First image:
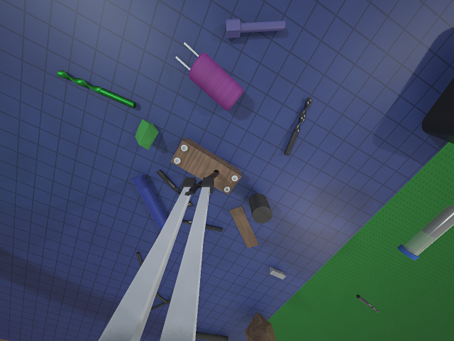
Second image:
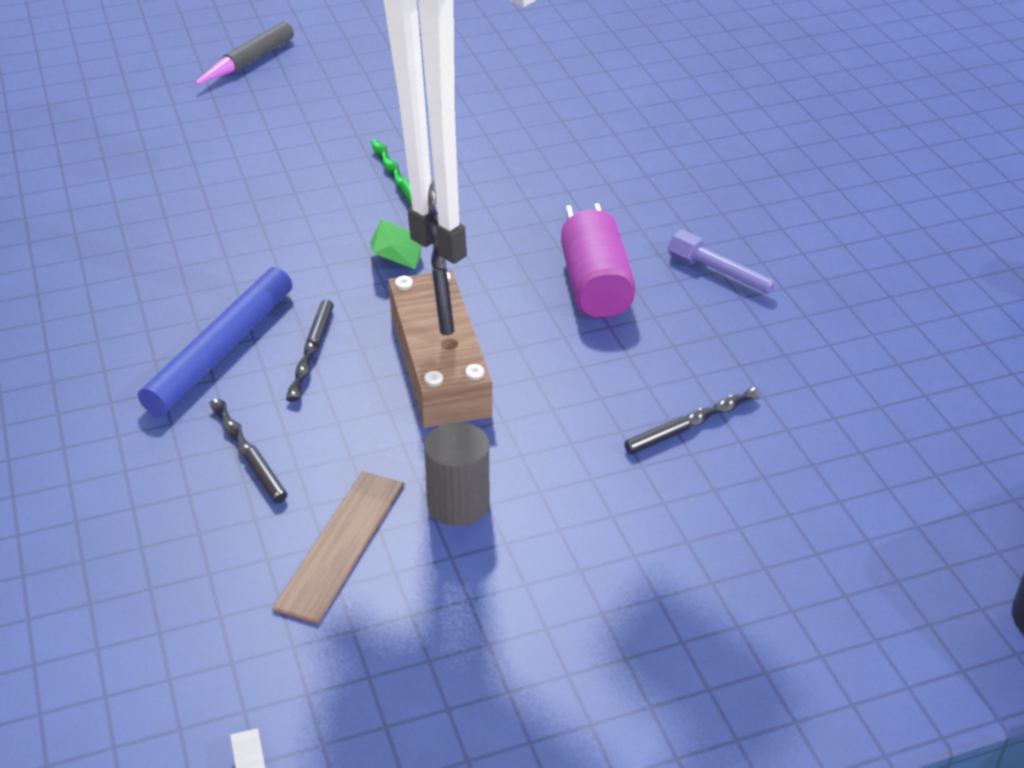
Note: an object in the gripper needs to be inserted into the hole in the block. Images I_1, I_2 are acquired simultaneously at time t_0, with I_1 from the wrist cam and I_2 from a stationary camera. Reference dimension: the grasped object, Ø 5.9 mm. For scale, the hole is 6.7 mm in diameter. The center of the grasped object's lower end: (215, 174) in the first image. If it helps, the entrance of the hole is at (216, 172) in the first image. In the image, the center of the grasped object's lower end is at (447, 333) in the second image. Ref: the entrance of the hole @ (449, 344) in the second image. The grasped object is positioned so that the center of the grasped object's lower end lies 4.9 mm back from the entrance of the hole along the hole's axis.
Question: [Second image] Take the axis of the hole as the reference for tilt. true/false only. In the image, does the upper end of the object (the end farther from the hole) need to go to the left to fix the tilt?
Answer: false
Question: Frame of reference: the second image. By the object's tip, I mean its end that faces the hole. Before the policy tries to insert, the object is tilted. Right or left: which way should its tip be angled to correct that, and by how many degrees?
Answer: Left, 4.9 degrees
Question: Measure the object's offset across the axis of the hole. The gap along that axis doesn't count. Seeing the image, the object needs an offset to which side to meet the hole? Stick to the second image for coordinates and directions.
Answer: The right
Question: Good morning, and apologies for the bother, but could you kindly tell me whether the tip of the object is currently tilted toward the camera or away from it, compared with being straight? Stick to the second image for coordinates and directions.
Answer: Toward
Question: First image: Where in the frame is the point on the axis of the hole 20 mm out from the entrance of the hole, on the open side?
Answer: (215, 180)
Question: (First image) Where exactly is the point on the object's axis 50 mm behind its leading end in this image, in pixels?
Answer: (193, 190)
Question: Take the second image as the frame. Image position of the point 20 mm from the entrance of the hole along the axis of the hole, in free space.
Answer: (448, 303)
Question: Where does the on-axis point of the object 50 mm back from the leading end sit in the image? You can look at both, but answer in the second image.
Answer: (431, 209)
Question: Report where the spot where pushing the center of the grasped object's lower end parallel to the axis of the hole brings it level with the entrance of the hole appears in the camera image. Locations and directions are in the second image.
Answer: (447, 343)
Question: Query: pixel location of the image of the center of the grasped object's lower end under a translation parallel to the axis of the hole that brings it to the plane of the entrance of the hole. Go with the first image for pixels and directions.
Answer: (215, 172)
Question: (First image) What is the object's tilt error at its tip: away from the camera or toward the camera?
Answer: The tip is off by 5.1° away from the camera.
